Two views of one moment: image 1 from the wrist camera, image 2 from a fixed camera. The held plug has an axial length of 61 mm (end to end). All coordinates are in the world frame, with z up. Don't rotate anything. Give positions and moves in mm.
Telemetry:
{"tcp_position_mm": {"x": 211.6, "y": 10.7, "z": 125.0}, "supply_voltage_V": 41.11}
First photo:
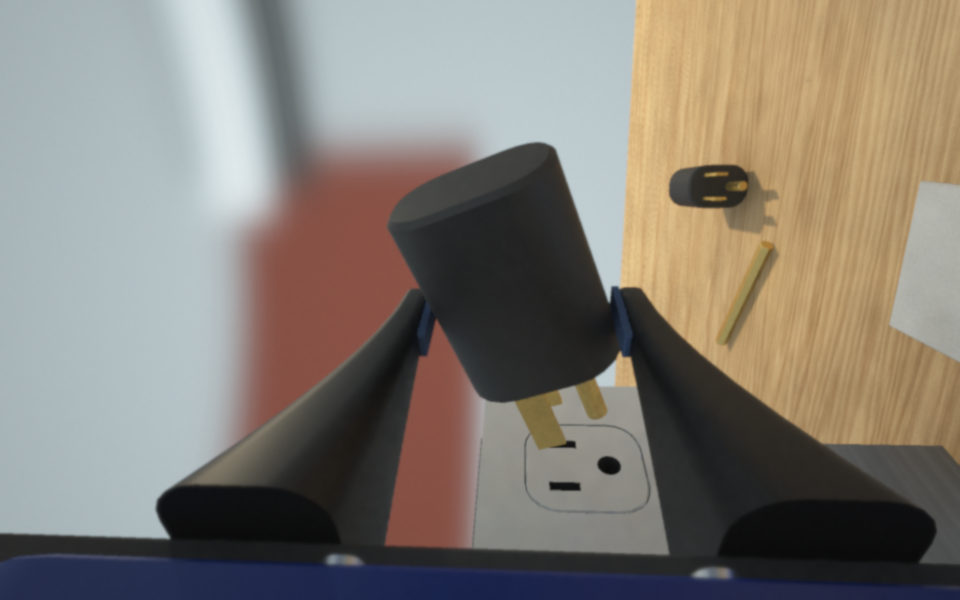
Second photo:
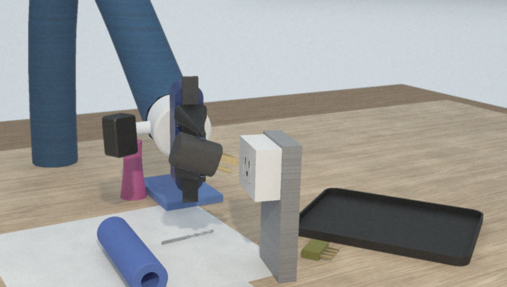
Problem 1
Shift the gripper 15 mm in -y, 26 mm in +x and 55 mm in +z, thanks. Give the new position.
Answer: {"x": 237.6, "y": -4.3, "z": 180.0}
